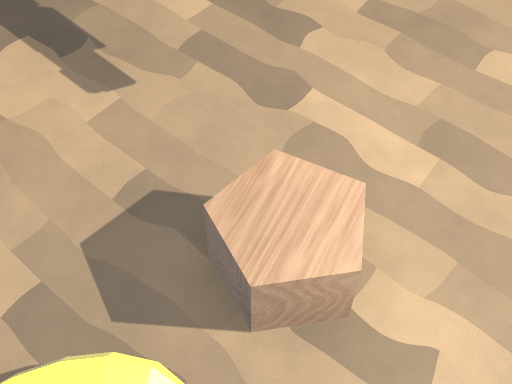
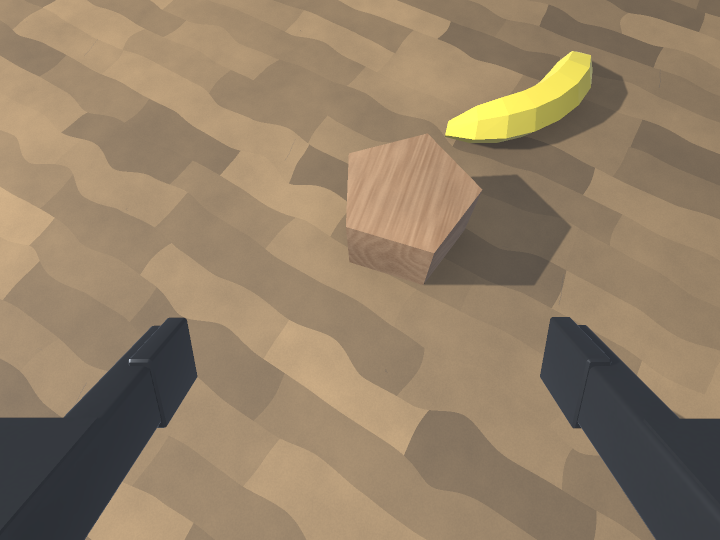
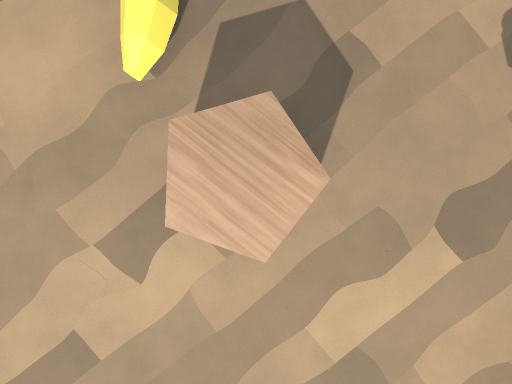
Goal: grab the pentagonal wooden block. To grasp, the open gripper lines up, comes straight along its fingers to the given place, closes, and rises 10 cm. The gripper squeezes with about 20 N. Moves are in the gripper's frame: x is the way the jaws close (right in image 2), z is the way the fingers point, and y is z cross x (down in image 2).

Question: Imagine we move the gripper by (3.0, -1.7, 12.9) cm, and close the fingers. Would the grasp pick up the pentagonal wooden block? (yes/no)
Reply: no

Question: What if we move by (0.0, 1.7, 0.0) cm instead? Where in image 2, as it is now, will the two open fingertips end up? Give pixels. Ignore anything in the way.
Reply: (204, 401) and (536, 401)

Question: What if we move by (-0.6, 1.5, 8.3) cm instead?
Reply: (254, 278) and (454, 278)
